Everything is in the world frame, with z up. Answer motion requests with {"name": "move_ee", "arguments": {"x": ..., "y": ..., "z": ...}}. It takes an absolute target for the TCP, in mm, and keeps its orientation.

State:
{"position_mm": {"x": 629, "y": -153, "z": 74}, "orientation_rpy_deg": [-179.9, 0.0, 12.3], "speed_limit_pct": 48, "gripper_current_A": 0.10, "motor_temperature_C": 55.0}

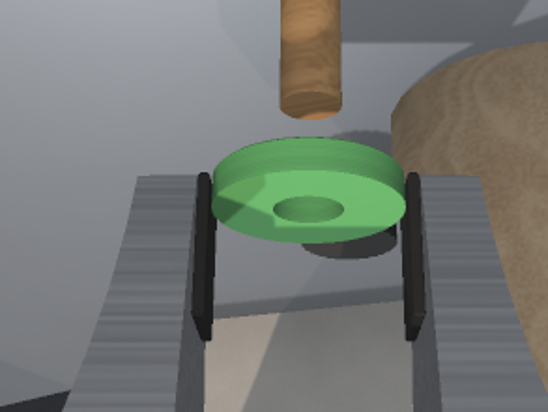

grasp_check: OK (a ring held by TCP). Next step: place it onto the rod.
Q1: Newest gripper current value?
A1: 0.10 A
